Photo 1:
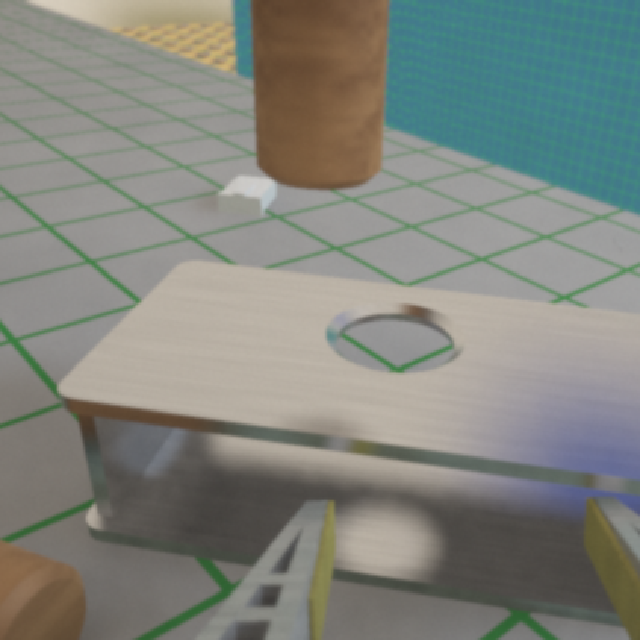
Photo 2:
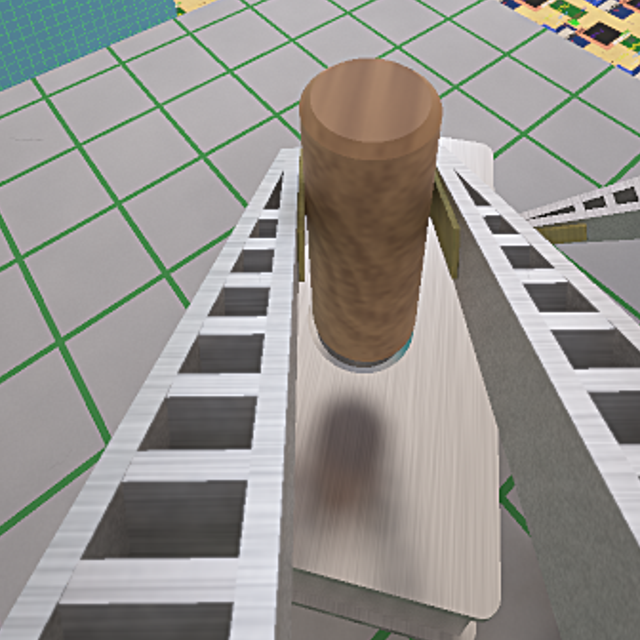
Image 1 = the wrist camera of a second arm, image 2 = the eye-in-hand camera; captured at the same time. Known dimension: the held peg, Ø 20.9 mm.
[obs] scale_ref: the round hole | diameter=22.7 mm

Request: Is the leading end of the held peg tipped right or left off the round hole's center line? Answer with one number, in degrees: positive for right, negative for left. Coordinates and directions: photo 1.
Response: 0

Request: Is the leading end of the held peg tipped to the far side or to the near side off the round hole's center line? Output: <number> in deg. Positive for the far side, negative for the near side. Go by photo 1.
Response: -2

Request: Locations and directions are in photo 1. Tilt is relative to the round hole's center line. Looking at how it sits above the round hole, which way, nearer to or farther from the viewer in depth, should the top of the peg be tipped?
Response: Toward the viewer

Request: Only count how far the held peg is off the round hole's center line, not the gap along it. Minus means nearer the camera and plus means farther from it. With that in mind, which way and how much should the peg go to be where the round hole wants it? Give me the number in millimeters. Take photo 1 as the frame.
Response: -1 mm

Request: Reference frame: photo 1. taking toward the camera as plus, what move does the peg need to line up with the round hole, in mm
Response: +1 mm
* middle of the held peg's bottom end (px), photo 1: [319, 174]
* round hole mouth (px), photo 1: [396, 334]
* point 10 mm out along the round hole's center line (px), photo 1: [399, 287]
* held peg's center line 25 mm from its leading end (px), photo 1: [320, 11]
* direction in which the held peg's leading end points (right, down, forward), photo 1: [-0.05, 0.87, 0.50]
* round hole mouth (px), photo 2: [360, 318]
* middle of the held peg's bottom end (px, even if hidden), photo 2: [363, 313]
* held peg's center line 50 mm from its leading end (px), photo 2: [368, 147]
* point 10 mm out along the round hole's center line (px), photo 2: [362, 297]
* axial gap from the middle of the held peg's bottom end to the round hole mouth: 30 mm
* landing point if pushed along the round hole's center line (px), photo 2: [357, 379]
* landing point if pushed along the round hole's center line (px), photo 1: [319, 328]
